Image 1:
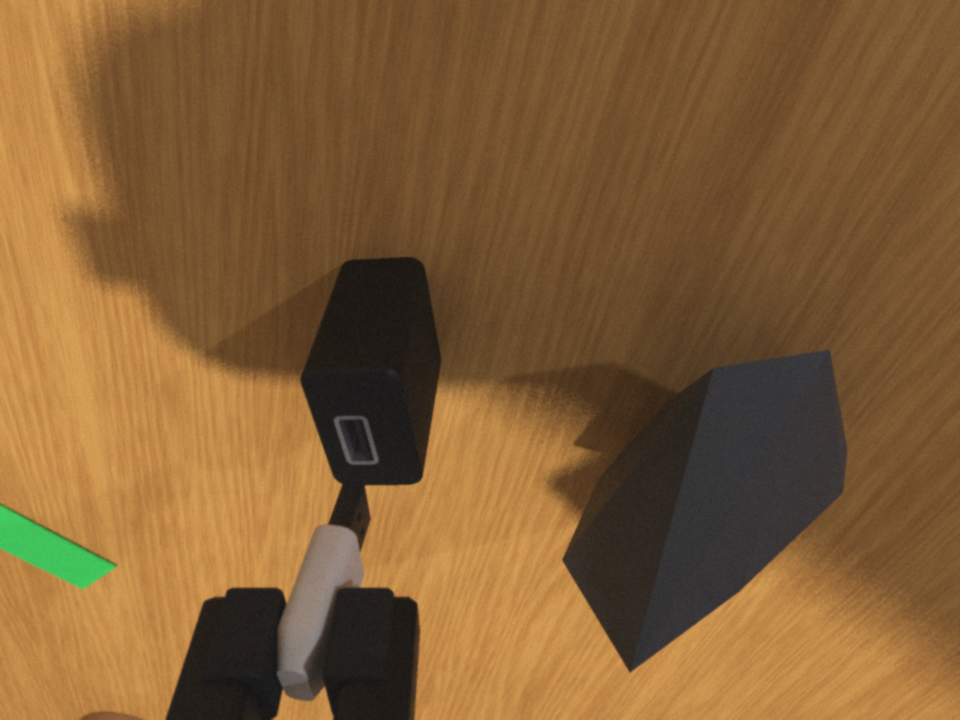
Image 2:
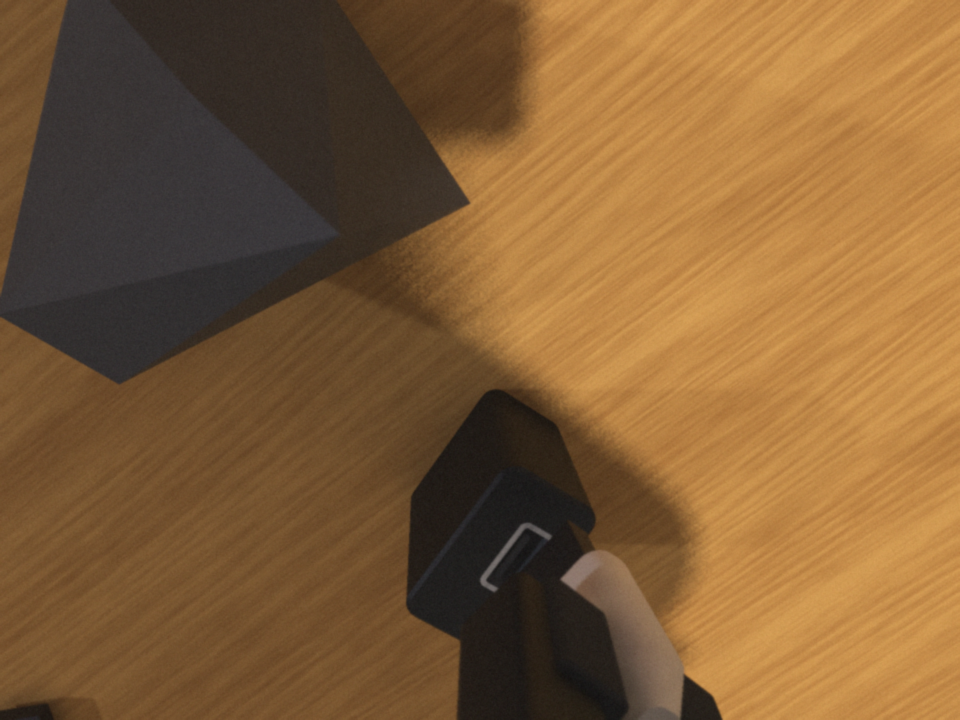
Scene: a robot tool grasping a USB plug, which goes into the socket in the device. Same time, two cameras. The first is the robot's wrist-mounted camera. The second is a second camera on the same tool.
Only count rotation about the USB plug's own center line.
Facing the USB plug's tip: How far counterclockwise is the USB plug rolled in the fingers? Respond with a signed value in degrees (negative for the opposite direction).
0
